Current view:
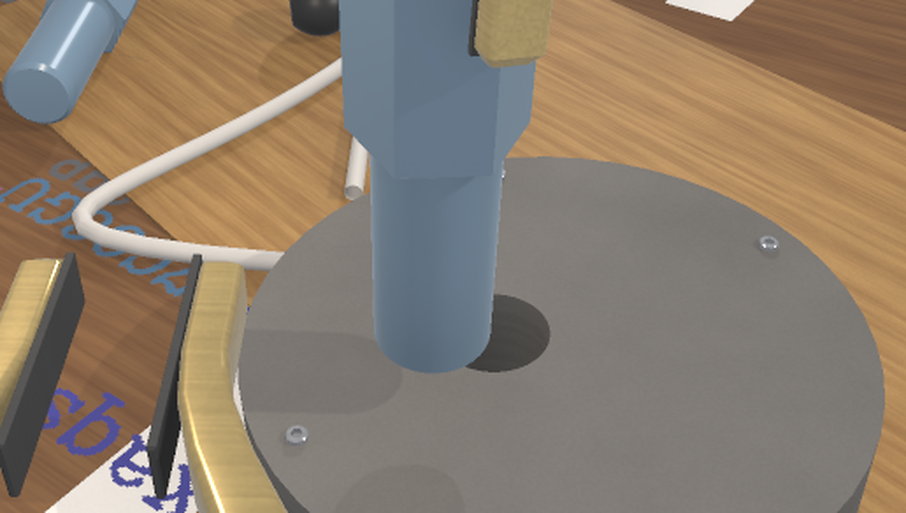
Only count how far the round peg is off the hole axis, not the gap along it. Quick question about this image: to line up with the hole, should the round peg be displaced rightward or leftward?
It should be displaced rightward.
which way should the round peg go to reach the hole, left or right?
right
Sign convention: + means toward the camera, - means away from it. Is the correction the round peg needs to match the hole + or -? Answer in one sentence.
The correction is -.
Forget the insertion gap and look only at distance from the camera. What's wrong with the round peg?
Too close to the camera.
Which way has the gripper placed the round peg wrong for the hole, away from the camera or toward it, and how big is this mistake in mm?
Toward the camera, 14 mm.
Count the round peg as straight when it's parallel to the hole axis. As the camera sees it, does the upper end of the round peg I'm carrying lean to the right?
Yes
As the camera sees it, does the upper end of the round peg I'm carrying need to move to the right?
No
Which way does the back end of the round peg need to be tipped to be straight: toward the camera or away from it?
The back end needs to be tipped away from the camera.
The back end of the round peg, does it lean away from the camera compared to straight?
No
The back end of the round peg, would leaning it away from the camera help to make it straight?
Yes
